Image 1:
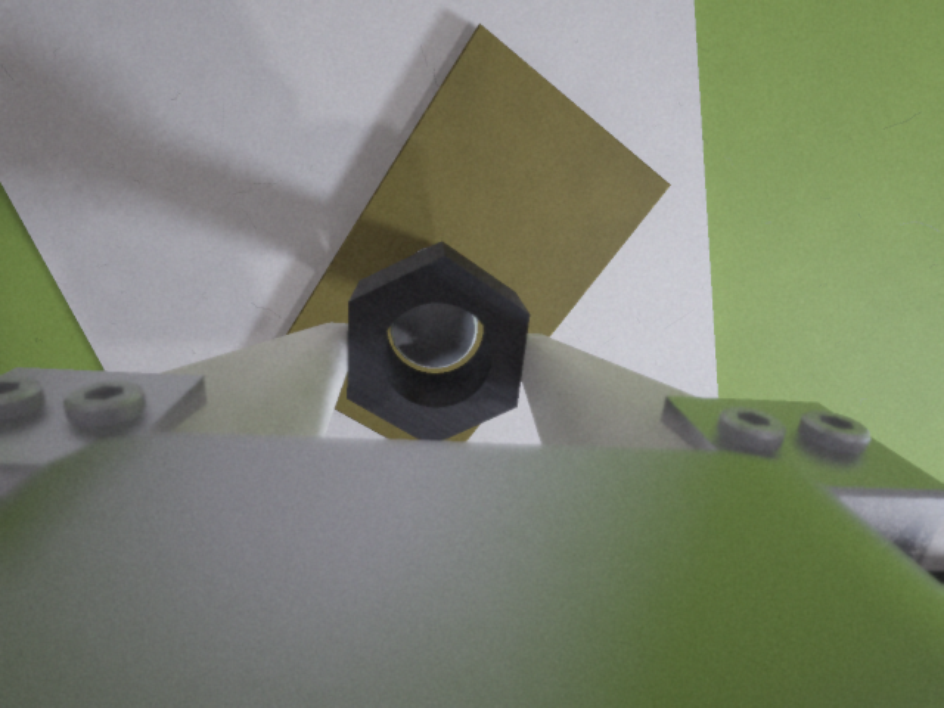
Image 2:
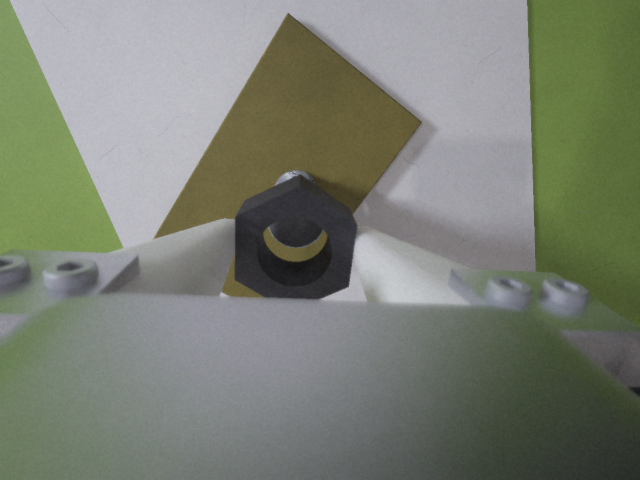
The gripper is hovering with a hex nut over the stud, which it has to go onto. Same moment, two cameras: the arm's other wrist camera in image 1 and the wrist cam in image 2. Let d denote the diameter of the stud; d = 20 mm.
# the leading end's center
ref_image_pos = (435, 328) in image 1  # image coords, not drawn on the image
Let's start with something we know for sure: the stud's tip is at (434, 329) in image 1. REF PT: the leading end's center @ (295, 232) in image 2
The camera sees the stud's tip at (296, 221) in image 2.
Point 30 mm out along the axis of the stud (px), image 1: (433, 388)
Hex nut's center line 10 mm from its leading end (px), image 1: (436, 344)
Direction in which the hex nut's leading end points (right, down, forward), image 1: [-0.08, -0.35, 0.93]
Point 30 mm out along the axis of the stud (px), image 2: (297, 255)
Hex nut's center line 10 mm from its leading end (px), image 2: (295, 243)
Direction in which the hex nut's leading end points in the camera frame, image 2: [-0.05, -0.35, 0.93]
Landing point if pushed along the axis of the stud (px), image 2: (295, 227)
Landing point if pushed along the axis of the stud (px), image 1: (435, 320)

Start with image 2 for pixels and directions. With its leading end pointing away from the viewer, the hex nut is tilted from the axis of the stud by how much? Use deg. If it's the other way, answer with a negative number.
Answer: -1

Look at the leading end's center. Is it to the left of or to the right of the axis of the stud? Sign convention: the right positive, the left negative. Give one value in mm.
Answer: -0.3

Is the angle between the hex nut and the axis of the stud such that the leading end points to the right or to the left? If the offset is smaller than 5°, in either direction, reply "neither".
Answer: neither

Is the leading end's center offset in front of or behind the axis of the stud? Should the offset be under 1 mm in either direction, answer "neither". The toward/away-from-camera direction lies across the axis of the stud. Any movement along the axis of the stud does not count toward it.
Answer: Behind
